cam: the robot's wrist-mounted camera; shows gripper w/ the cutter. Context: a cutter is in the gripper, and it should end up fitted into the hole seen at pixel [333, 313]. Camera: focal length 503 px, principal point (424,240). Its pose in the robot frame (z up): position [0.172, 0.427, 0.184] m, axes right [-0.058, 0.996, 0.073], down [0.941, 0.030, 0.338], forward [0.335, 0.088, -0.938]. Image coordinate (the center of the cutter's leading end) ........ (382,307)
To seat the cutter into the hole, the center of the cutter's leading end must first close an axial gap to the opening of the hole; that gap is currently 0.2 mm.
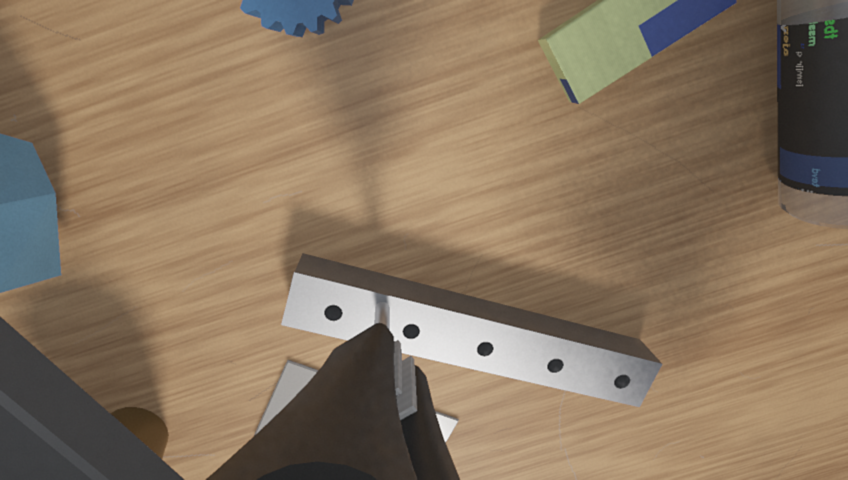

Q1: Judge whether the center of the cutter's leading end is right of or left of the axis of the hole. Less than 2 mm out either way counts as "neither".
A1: right

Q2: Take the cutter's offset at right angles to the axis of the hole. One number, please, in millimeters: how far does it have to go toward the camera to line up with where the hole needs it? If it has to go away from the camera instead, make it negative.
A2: -3.4 mm

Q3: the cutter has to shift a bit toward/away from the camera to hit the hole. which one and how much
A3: away, 3.4 mm

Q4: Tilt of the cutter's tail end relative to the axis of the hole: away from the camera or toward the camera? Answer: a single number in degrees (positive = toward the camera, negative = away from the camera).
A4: 1

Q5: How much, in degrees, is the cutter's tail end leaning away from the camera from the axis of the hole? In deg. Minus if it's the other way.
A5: -1

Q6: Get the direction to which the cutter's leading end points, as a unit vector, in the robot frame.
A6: [0.01, 0.01, -1.00]

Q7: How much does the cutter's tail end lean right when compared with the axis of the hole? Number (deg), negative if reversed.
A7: -1

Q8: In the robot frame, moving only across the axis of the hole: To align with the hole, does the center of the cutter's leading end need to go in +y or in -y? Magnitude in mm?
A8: -y, 15.0 mm
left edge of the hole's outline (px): (323,312)
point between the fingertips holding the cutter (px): (380,364)
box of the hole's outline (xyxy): [323, 304, 342, 321]
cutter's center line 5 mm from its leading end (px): (382,315)
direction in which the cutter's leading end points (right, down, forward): [-0.06, -0.33, 0.94]
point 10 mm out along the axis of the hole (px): (330,329)
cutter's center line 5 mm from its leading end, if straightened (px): (382,315)
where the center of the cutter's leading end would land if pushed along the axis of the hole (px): (382,307)
